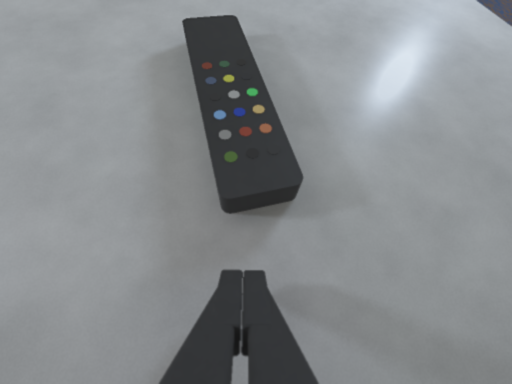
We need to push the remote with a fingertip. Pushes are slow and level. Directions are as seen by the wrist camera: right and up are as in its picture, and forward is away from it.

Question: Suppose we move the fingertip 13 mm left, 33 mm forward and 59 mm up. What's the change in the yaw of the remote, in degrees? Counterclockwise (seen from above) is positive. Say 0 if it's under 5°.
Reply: 0
